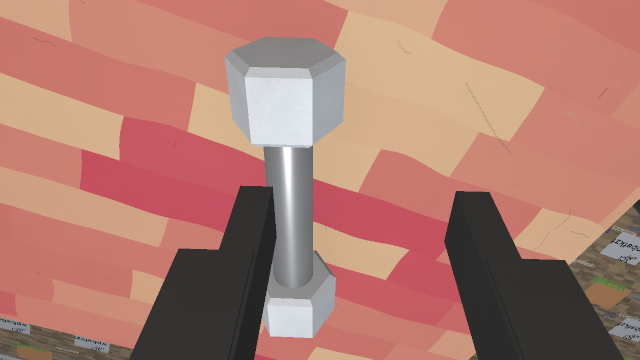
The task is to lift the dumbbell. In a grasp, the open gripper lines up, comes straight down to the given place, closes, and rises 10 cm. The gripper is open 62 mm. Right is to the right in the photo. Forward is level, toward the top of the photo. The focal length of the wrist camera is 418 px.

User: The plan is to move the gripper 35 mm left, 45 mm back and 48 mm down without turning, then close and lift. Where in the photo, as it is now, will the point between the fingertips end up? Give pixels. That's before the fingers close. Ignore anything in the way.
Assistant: (284, 218)

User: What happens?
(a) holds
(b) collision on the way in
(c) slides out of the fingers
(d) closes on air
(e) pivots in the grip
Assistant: c
